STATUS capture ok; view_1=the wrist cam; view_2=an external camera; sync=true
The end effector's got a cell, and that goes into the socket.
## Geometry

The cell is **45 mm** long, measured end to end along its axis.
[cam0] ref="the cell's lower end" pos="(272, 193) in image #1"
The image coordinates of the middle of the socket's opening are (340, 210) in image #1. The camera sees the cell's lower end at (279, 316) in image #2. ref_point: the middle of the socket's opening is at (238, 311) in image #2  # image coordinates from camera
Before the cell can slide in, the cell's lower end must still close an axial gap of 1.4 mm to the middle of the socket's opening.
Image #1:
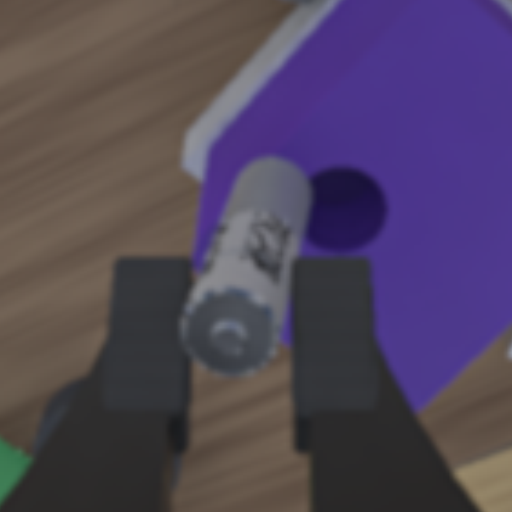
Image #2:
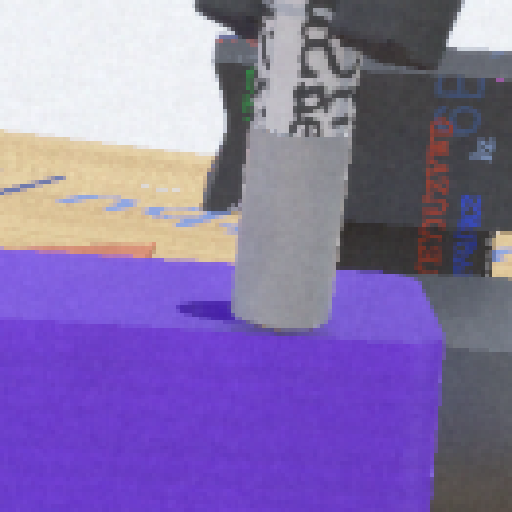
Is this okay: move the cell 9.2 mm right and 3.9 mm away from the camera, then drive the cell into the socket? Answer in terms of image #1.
Not yet. Swing the cell's back end 6 degrees right and 3 degrees away from the camera, pivoting on its tip. Then make that move, and guide it straight in.
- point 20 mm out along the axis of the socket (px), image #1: (349, 274)
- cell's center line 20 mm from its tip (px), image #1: (256, 248)
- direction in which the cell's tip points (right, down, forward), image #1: [0.11, -0.41, 0.91]
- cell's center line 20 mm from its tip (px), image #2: (300, 132)
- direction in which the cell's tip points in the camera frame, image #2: [-0.06, 0.95, 0.31]
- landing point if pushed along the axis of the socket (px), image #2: (278, 329)
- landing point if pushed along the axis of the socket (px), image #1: (272, 189)
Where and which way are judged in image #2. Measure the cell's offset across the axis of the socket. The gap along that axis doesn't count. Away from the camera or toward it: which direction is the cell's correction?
Away from the camera.
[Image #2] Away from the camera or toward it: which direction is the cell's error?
Toward the camera.
